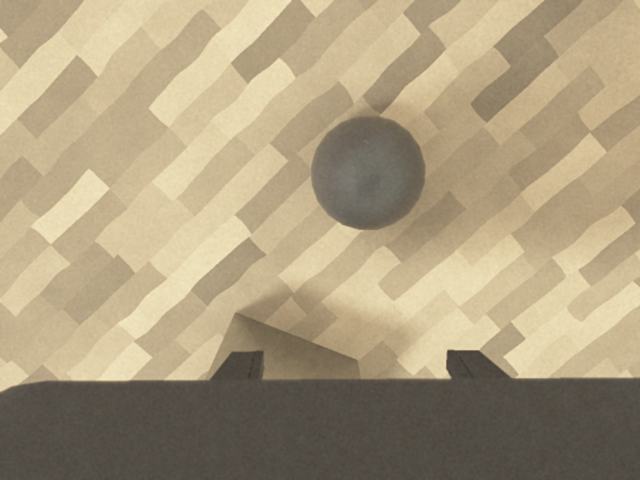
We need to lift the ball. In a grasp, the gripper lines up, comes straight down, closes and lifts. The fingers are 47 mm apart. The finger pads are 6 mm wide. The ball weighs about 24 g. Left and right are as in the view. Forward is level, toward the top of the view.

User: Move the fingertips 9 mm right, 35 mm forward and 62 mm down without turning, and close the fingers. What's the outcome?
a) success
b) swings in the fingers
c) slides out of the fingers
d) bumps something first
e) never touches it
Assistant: a
